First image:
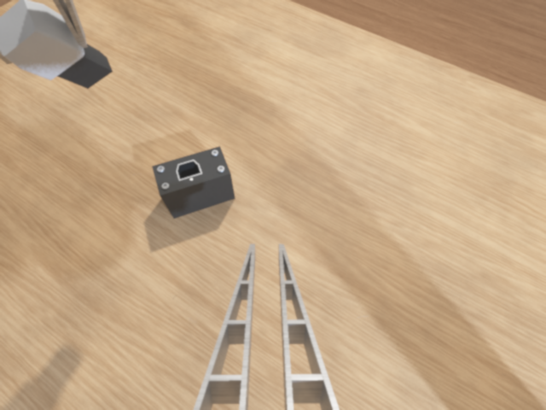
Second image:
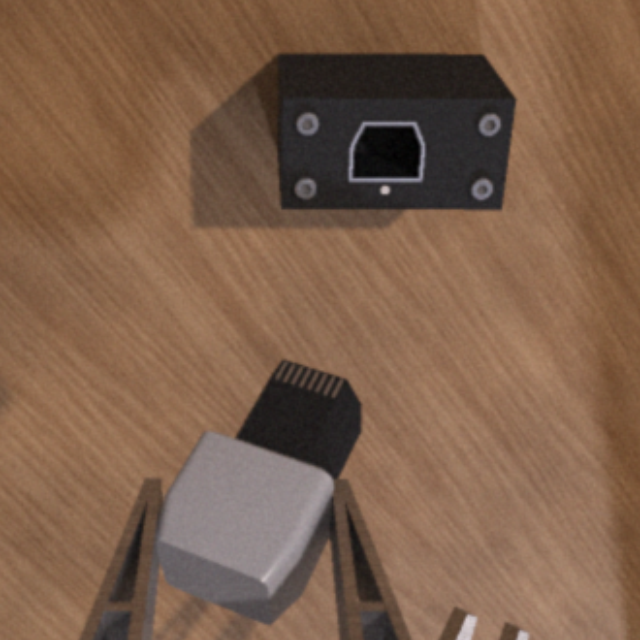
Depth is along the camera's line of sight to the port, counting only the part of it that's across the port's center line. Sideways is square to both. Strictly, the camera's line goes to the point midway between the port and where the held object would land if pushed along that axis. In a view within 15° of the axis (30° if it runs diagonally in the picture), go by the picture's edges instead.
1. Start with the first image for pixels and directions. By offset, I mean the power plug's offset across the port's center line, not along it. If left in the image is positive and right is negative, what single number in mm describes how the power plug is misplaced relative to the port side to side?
+21.3 mm
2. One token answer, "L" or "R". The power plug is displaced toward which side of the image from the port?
L
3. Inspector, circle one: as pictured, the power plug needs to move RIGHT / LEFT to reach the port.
Right
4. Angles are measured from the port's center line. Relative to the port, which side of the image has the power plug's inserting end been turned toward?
Right
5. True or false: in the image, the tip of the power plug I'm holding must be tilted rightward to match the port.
False
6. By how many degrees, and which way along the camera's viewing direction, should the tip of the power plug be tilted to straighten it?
18° toward the camera
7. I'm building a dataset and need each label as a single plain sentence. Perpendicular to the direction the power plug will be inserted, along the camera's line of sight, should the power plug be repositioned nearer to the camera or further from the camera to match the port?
It should be repositioned further from the camera.
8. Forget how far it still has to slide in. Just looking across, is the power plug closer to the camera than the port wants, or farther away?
closer
